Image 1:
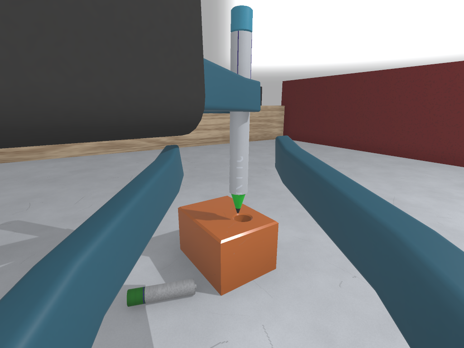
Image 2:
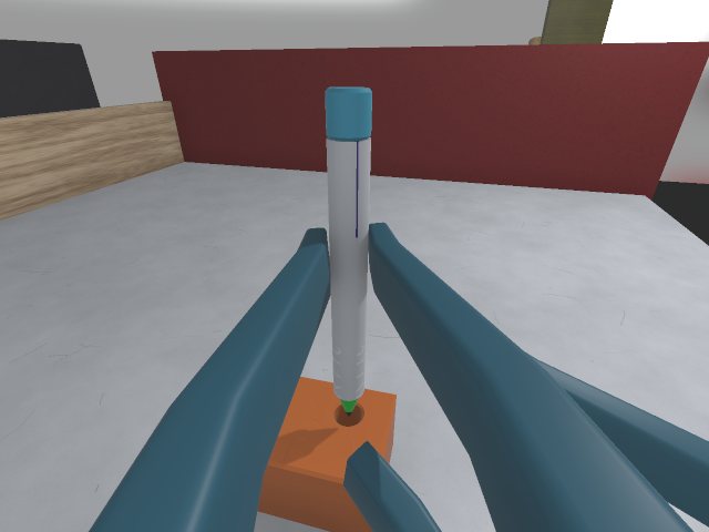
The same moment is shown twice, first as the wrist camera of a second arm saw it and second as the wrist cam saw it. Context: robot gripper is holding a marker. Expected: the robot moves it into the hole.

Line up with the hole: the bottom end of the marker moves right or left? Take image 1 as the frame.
Right
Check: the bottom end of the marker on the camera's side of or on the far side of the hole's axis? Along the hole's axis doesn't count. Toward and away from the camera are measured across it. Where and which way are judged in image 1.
Camera's side
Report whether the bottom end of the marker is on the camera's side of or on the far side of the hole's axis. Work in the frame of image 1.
Camera's side
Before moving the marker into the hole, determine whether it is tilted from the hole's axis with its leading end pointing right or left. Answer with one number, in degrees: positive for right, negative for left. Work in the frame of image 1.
-1
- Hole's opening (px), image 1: (242, 217)
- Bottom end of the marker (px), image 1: (237, 212)
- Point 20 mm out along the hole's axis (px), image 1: (242, 193)
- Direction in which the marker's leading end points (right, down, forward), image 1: [-0.01, 0.96, 0.27]
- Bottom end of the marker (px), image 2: (348, 415)
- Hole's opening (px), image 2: (348, 413)
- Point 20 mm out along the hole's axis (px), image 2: (347, 383)
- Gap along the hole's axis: 6.4 mm
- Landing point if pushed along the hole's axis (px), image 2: (349, 424)
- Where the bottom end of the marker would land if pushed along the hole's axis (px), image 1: (237, 220)
